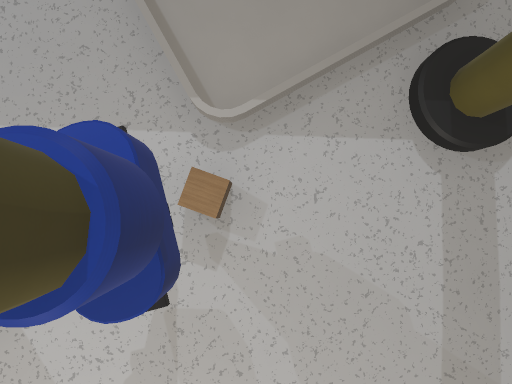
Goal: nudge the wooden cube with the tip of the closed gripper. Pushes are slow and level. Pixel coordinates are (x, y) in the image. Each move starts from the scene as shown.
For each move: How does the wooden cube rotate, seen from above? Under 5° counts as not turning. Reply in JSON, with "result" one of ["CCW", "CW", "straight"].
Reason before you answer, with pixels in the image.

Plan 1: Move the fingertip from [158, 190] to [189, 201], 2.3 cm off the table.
Center of mass: [206, 193]
Looking along the push, its line passes 1.0 cm right of the center of mass.
Pushing on the right turns it counterclockwise.
Answer: {"result": "CCW"}

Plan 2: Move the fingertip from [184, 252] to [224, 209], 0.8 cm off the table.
Center of mass: [206, 193]
Looking along the push, its line passes 1.8 cm right of the center of mass.
Pushing on the right turns it counterclockwise.
Answer: {"result": "CCW"}

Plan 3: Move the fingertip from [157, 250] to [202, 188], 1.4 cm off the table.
Center of mass: [206, 193]
Looking along the push, its line passes 0.5 cm left of the center of mass.
Pushing on the left turns it clockwise.
Answer: {"result": "CW"}

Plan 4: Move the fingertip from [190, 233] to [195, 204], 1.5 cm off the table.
Center of mass: [206, 193]
Looking along the push, its line passes 0.7 cm left of the center of mass.
Pushing on the left turns it clockwise.
Answer: {"result": "CW"}

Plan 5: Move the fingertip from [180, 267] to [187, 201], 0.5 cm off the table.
Center of mass: [206, 193]
Looking along the push, its line passes 1.5 cm left of the center of mass.
Pushing on the left turns it clockwise.
Answer: {"result": "CW"}
